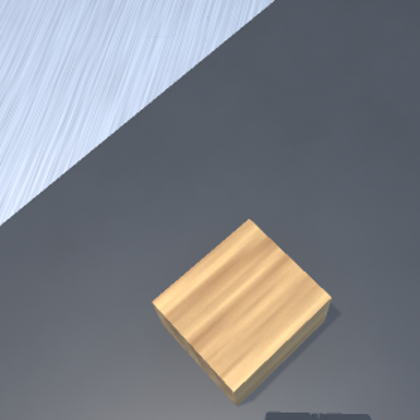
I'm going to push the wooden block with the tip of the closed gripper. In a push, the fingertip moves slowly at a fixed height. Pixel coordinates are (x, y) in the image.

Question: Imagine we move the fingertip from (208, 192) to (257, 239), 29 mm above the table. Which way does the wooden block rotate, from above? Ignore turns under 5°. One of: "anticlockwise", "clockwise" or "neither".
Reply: clockwise
